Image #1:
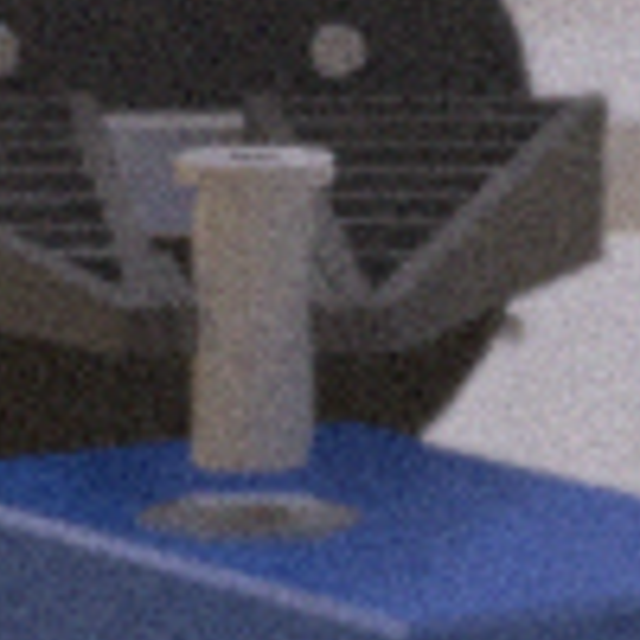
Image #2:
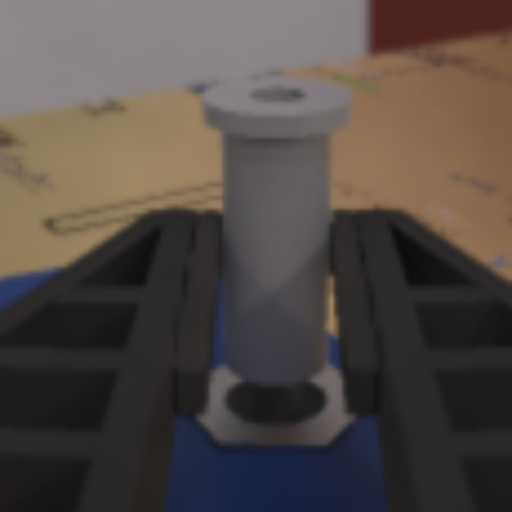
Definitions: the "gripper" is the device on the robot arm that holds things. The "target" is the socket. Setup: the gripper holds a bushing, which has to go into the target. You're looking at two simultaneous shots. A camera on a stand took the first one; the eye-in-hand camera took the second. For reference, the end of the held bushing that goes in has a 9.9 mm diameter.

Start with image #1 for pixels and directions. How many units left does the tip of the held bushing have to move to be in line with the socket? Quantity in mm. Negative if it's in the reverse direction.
0
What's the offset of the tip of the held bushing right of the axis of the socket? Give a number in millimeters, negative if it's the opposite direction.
0
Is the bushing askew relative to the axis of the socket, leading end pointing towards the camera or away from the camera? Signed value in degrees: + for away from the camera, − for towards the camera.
+0.1
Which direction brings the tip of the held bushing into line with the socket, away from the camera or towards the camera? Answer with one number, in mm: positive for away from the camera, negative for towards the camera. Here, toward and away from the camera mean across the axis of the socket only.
0
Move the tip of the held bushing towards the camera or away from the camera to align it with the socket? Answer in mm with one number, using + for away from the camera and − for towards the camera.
0
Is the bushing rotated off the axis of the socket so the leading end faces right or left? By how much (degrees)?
right, 0.3°
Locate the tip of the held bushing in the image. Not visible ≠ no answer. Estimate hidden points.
(250,461)
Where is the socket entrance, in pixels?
(249,512)
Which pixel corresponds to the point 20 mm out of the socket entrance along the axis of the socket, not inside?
(254,282)
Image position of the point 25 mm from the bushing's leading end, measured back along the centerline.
(255,174)
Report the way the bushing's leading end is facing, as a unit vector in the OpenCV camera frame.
[-0.02, 1.00, 0.04]
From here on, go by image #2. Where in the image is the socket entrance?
(275,399)
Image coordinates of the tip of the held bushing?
(275,360)
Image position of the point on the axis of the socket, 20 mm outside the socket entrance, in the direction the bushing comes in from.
(275,210)
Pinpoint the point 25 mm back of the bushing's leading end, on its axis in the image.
(276,111)
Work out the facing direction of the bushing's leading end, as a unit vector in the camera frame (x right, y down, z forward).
[0.00, 0.98, 0.22]
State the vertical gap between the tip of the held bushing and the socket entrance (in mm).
4 mm
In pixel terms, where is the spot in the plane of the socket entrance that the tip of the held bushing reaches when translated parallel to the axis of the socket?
(275,399)
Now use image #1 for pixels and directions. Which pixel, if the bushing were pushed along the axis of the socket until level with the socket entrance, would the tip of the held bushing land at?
(250,512)
